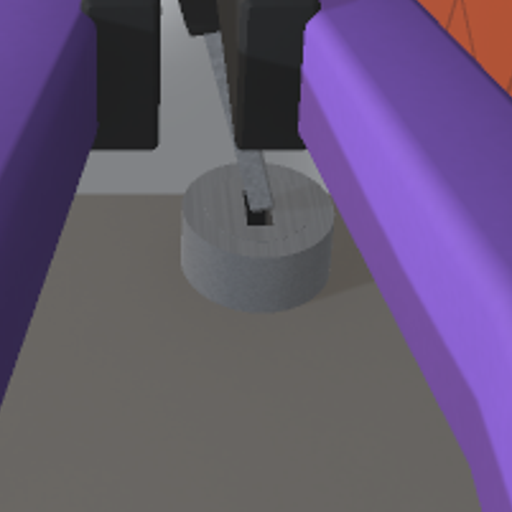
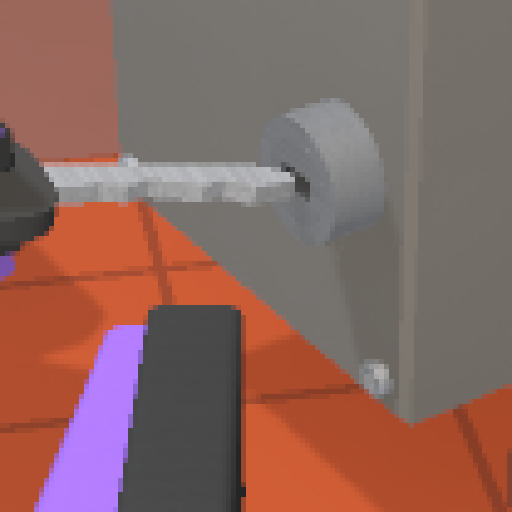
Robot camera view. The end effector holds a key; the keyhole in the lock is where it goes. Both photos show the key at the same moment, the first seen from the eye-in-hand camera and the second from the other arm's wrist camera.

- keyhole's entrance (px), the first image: (258,207)
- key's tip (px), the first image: (263,204)
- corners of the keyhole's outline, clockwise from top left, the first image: (242,189), (267,189), (273,225), (247,225)
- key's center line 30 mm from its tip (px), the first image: (213,14)
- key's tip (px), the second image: (291,185)
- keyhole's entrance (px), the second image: (296,181)
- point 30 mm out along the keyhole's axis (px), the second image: (93,252)
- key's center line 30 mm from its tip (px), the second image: (71,185)
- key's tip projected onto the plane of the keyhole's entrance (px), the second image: (295,184)
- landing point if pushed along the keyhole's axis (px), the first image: (262,208)

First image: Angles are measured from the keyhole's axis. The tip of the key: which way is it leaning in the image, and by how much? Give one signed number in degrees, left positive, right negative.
-12°

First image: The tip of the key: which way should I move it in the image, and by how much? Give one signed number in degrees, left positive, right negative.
12°

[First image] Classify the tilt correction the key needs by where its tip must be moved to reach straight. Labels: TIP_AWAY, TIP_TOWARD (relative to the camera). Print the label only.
TIP_TOWARD

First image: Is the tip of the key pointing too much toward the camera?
No

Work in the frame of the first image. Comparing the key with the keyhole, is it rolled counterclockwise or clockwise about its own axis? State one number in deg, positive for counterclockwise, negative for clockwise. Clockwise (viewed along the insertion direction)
0

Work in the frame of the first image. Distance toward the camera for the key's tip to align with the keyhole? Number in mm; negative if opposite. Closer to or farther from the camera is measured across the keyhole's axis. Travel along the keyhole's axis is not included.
-0.2
